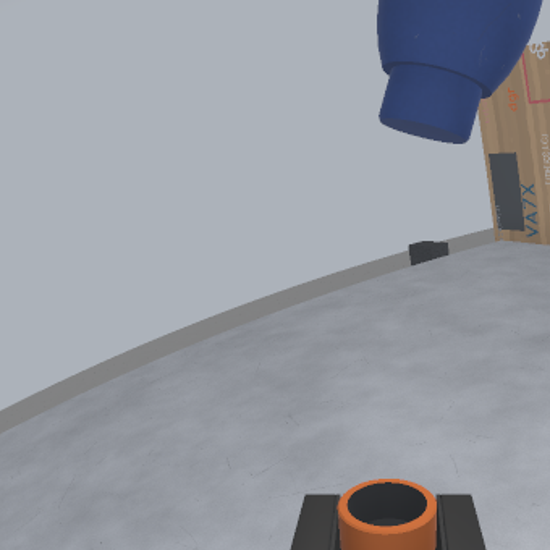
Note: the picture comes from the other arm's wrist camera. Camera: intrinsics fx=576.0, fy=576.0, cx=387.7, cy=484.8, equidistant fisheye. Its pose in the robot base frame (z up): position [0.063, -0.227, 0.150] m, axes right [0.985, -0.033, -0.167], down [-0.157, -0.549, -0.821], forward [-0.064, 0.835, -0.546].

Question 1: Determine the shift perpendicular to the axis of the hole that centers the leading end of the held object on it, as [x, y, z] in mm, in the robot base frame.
[-7.4, -2.6, 1.2]

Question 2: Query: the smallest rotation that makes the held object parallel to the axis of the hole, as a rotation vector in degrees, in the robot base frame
[5, -15, 0]

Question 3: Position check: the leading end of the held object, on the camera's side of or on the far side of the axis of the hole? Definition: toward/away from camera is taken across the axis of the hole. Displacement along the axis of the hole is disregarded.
Far side

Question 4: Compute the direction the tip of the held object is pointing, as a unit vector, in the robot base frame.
[-0.40, -0.11, -0.91]

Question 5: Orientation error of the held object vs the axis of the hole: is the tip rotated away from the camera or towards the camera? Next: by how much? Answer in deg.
Towards, 6°

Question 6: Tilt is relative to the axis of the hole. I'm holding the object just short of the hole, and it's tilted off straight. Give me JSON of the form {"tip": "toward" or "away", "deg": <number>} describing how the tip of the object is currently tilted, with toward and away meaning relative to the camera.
{"tip": "toward", "deg": 6}

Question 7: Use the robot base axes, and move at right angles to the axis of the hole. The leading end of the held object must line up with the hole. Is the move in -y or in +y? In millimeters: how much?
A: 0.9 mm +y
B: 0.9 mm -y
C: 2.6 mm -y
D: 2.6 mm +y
C

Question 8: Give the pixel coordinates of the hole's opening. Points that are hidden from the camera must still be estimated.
x=387, y=503

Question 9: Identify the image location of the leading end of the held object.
x=423, y=131

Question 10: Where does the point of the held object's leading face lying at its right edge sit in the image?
x=465, y=142

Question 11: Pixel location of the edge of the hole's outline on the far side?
x=388, y=482

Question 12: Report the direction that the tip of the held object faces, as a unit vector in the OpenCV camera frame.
[-0.24, 0.87, 0.43]

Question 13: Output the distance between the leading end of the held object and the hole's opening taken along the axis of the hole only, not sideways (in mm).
71.5 mm

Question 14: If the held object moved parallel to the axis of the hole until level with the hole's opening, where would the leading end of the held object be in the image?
x=422, y=495

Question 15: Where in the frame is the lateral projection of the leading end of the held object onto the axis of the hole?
x=378, y=130
